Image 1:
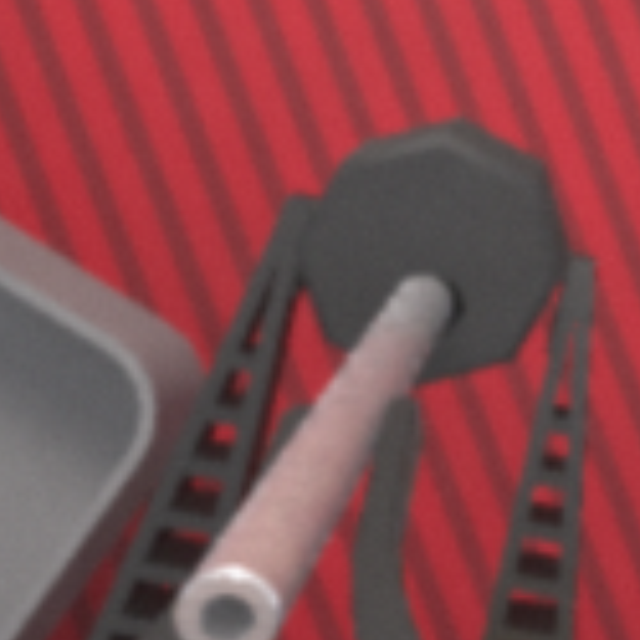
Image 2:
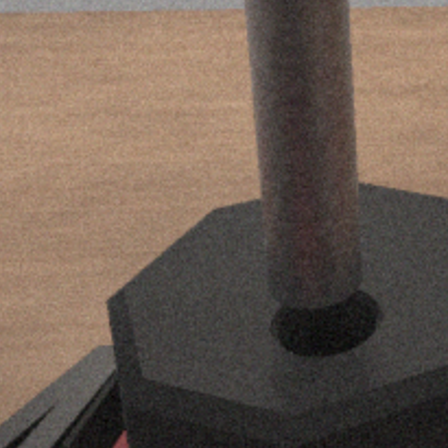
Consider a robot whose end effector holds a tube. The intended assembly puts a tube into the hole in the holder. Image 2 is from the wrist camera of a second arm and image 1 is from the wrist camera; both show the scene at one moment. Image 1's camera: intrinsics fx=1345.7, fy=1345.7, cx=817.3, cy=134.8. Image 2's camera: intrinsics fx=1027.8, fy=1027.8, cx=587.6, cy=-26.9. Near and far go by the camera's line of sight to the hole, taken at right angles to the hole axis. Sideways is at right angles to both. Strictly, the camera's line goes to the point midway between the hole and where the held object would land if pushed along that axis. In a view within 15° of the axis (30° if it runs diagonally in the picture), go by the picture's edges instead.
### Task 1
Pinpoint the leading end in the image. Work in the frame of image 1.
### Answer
(423, 303)
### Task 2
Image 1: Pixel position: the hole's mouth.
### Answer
(432, 307)
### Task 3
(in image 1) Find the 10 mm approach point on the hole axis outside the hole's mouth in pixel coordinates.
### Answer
(419, 329)
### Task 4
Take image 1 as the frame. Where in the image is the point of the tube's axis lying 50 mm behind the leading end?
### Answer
(338, 440)
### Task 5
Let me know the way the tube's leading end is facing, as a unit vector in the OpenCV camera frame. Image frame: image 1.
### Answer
[-0.11, -0.16, 0.98]
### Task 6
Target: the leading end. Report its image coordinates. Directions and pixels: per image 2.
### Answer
(316, 280)
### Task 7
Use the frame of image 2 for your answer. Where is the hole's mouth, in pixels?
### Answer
(327, 320)
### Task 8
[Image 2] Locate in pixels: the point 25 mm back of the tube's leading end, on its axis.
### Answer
(297, 4)
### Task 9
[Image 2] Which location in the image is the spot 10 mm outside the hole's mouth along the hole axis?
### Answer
(320, 217)
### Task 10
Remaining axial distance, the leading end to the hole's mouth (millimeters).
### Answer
3.0 mm
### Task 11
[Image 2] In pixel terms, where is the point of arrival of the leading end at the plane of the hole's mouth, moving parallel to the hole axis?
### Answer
(318, 310)
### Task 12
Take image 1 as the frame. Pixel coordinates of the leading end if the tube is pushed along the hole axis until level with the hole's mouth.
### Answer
(426, 297)
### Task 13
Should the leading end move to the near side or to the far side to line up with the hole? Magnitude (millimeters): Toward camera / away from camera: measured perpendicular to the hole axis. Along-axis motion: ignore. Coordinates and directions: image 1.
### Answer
far side, 1.0 mm
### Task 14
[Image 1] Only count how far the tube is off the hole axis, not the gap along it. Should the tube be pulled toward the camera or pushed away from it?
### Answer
pushed
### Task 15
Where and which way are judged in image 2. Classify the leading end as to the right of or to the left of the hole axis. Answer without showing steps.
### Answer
left
